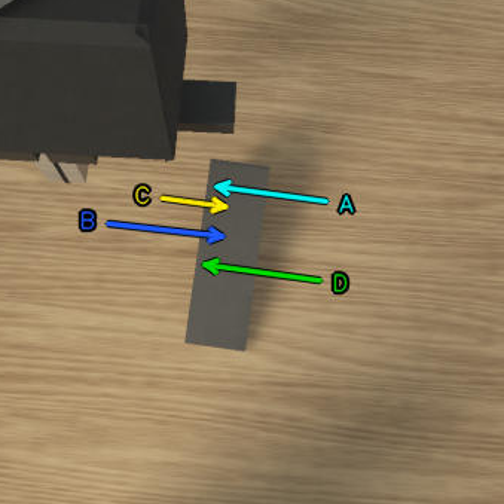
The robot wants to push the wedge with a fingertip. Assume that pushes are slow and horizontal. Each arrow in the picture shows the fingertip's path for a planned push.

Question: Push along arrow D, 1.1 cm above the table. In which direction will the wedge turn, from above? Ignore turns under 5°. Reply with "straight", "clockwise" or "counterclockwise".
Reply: clockwise
